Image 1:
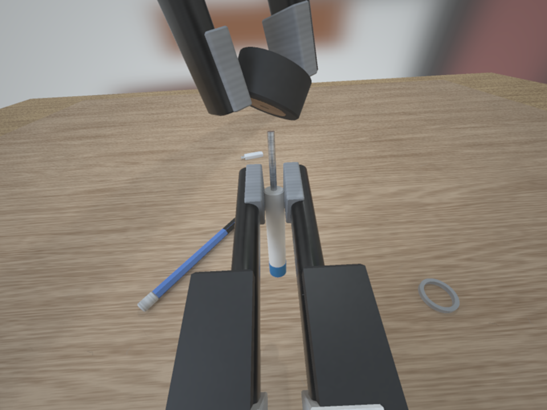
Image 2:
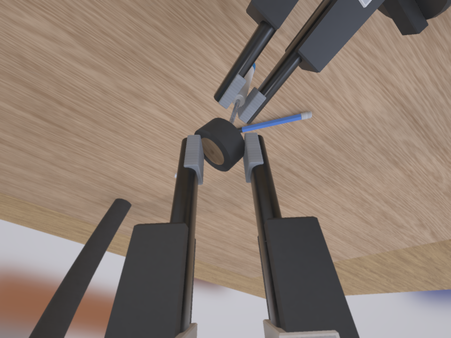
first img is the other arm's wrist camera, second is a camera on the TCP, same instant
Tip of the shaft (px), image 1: (270, 131)
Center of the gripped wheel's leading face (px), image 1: (264, 107)
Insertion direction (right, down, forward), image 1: [0.05, 0.86, 0.50]
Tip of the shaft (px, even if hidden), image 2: (230, 125)
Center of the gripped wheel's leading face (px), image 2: (227, 139)
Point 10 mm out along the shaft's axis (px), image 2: (226, 135)
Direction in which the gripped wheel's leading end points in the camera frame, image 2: [0.65, -0.61, 0.45]
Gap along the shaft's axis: 9.6 mm
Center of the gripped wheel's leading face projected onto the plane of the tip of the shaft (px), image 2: (230, 129)
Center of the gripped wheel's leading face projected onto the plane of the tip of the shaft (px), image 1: (265, 130)

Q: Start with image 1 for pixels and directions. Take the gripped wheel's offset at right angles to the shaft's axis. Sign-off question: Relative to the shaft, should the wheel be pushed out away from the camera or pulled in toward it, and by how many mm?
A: In toward the camera, 3.1 mm

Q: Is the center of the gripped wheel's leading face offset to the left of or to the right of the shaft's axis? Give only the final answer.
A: Left

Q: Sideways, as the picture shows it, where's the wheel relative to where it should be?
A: Too far left

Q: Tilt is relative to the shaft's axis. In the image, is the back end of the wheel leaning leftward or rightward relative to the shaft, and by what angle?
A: Rightward, 23°

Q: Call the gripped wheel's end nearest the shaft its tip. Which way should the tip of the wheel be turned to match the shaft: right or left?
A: Right

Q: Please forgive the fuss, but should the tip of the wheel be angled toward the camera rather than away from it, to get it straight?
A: No
